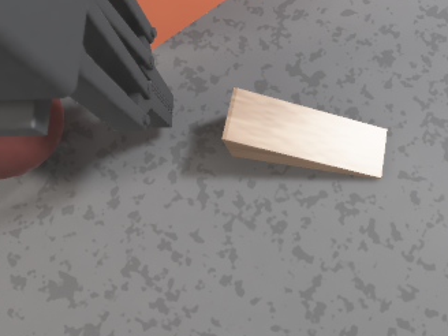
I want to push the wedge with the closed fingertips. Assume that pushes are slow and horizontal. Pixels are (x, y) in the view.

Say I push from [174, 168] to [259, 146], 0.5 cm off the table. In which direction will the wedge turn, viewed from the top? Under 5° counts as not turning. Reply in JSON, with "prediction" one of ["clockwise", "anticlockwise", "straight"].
{"prediction": "straight"}
